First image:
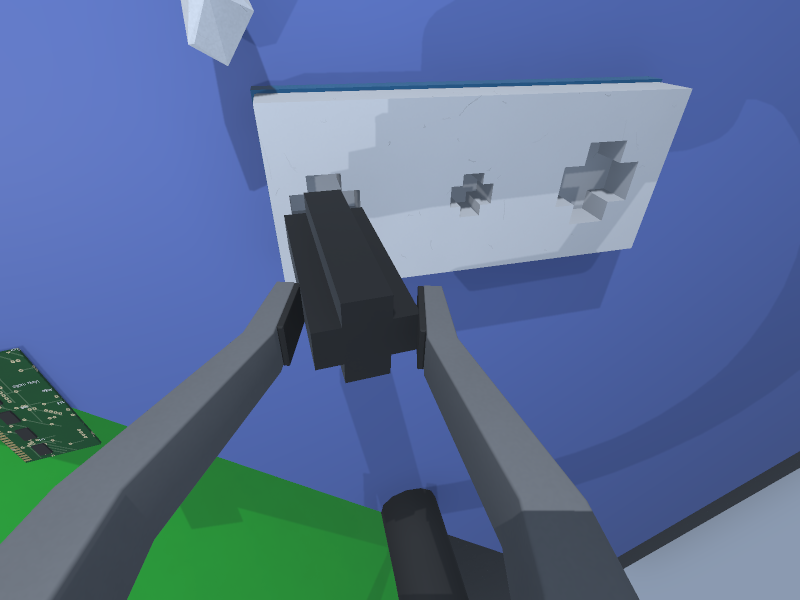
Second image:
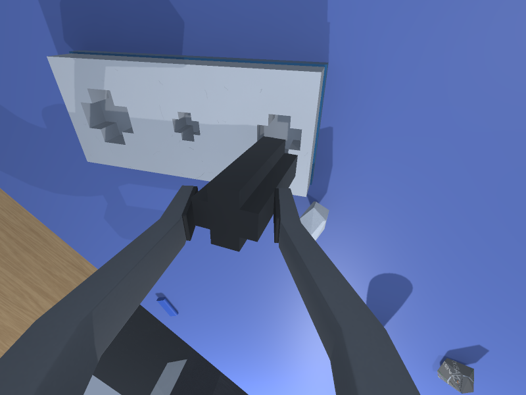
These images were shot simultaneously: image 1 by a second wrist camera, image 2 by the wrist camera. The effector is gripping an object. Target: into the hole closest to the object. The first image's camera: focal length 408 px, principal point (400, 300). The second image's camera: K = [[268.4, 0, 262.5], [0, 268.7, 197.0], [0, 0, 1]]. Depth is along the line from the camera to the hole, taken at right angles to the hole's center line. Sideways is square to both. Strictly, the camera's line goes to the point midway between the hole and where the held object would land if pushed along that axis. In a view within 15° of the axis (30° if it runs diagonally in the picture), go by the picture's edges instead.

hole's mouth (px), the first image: (326, 208)
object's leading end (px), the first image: (325, 227)
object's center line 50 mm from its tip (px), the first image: (360, 320)
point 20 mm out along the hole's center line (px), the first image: (332, 230)
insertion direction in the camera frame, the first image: [-0.25, -0.56, 0.79]
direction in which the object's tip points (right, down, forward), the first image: [-0.31, -0.60, 0.73]
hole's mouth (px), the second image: (278, 137)
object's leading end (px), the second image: (272, 161)
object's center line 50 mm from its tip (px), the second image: (233, 208)
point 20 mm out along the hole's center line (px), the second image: (270, 150)
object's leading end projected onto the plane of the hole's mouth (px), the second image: (282, 144)
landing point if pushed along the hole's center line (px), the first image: (318, 199)

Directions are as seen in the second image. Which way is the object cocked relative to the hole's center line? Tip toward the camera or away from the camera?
away

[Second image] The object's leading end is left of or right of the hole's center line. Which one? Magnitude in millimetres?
right, 4.2 mm

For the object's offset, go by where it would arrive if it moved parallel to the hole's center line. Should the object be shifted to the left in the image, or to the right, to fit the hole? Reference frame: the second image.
It should be shifted to the left.

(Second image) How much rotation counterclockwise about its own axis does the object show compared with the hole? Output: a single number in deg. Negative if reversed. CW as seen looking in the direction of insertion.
-1

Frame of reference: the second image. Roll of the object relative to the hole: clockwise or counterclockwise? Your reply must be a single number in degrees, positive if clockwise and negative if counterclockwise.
1

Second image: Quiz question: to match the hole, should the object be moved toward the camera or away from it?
Toward it

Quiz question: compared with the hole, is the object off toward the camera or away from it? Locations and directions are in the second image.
Away from it

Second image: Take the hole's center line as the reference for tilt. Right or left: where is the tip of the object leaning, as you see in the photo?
right

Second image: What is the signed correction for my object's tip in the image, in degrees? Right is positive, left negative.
-5°

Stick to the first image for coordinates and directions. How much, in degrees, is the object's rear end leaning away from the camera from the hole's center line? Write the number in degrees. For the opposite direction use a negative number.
4
